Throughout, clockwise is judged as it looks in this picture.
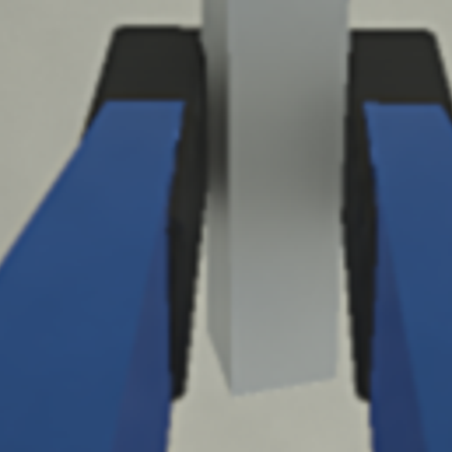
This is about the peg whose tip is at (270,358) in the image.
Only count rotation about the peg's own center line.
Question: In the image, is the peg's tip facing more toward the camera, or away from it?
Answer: away
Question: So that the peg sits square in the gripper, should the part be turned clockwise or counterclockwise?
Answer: clockwise
